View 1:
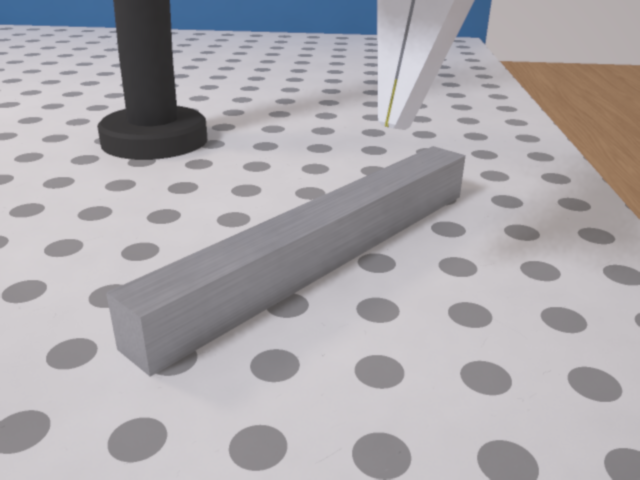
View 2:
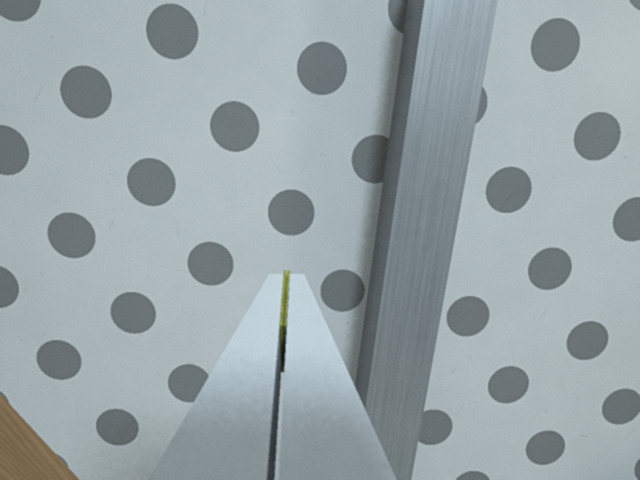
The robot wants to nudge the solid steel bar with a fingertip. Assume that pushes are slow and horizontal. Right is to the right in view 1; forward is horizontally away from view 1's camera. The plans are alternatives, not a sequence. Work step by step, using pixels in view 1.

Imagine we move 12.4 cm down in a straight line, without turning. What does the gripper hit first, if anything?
Path of the gripper's tip: (393, 128) to (376, 350)
Height above the table: 9.3 cm to -3.1 cm
After 9.3 cm, a finger hits the table at (386, 298).
Answer: The table

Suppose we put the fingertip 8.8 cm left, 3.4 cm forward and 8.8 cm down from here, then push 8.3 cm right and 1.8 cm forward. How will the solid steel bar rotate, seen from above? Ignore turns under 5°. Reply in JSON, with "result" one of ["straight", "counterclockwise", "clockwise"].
Center of mass: (326, 233)
Path: (218, 259) to (364, 245)
The line of the push goes through the center of mass.
That leaves almost no lever to turn it.
Answer: {"result": "straight"}

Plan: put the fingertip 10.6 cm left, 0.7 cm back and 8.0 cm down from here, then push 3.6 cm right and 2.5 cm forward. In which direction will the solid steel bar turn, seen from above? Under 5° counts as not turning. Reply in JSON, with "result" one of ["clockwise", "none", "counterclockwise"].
Center of mass: (326, 233)
Path: (168, 286) to (247, 261)
The line of the push goes through the center of mass.
That leaves almost no lever to turn it.
Answer: {"result": "none"}
